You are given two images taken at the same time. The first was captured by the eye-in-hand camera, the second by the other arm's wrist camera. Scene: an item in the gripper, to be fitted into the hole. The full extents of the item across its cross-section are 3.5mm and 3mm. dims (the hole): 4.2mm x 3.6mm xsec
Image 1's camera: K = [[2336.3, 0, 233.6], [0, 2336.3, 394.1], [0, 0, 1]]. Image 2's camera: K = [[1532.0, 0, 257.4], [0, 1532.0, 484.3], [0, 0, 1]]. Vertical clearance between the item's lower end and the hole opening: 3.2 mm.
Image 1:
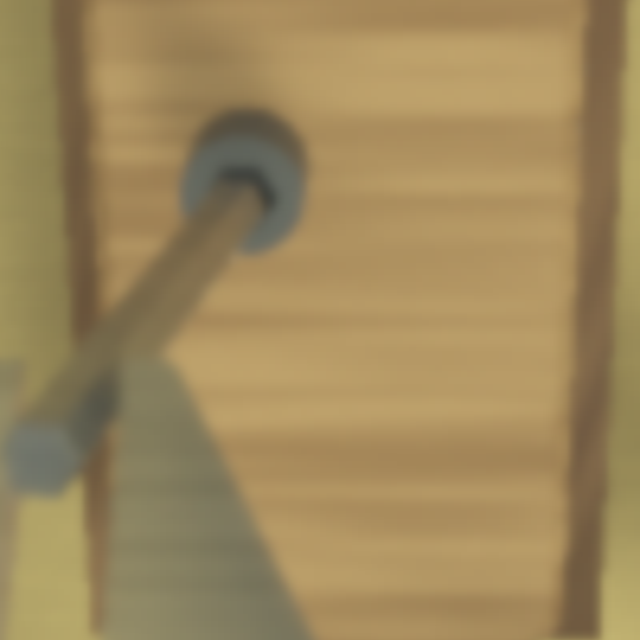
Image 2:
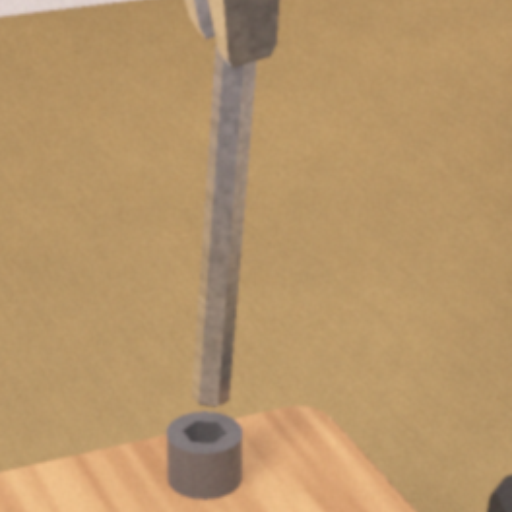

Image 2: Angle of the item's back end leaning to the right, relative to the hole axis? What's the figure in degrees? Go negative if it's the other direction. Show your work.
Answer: Tip at (210,400)
20 mm back along its center line: (226,187)
If it were straight, that would be at (210,198)
The difference has a component of 16.1 px to the right
At about 11.76 px/mm, that's 16.1 / 11.76 = 1.4 mm
Its back end leans asin(1.4 / 20) = 4° that way, so its tip points to the left
Final answer: 4
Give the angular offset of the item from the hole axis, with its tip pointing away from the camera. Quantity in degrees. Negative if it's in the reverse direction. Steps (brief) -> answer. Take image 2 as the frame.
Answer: If it were straight, the item would be seen about 58° from end-on
It's seen about 66° from end-on
Its back end leans 66 - 58 = 8° further from the camera, so its tip points nearer to the camera
Final answer: -8
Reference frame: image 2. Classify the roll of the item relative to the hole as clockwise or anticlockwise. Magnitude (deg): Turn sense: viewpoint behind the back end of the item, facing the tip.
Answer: Clockwise, 2°
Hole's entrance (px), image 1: (241,197)
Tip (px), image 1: (234,207)
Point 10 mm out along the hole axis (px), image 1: (226,265)
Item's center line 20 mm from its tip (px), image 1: (153,311)
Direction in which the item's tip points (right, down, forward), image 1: [0.19, -0.32, 0.93]
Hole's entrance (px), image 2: (204,432)
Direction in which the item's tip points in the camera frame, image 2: [-0.08, 0.89, 0.45]
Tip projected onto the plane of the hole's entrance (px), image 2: (210,430)
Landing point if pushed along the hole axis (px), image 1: (239,186)
